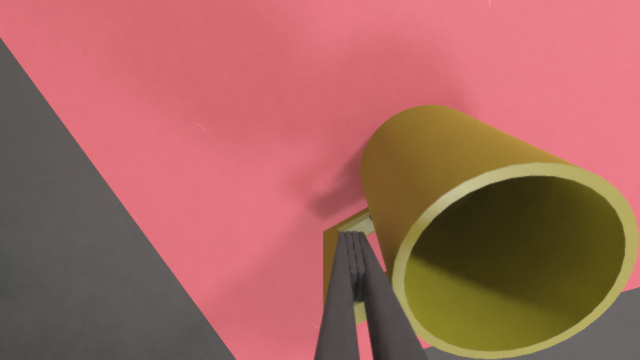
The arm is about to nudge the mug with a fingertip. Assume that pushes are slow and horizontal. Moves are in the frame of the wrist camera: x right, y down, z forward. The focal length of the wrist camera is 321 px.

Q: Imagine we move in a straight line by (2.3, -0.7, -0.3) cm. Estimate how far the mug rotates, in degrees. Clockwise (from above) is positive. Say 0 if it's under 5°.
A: 10

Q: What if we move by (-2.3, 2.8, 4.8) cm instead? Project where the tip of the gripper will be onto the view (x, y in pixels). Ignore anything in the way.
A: (297, 280)

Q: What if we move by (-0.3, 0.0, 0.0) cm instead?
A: (342, 244)
